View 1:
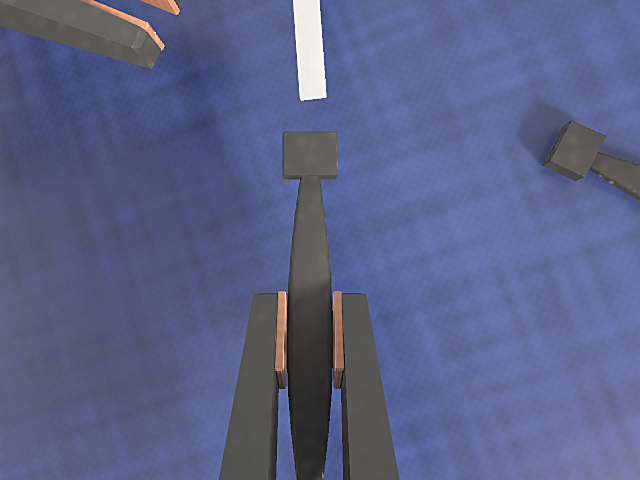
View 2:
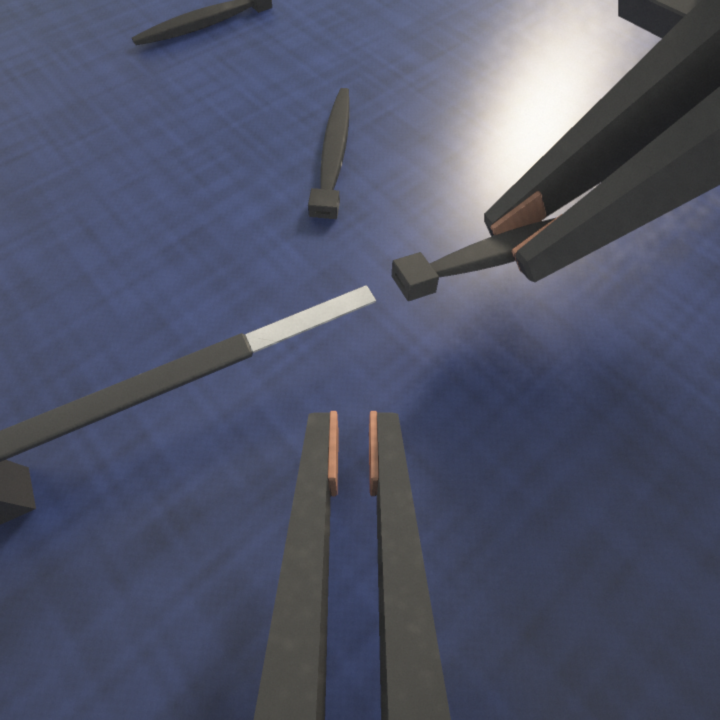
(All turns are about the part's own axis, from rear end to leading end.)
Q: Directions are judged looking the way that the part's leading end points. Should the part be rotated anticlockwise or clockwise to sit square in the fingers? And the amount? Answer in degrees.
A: 1° anticlockwise
